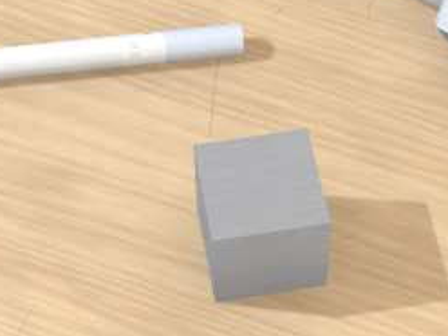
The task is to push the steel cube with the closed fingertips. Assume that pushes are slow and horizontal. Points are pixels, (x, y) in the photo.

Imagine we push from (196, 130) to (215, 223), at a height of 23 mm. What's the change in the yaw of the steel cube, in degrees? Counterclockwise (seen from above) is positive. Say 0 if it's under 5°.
41
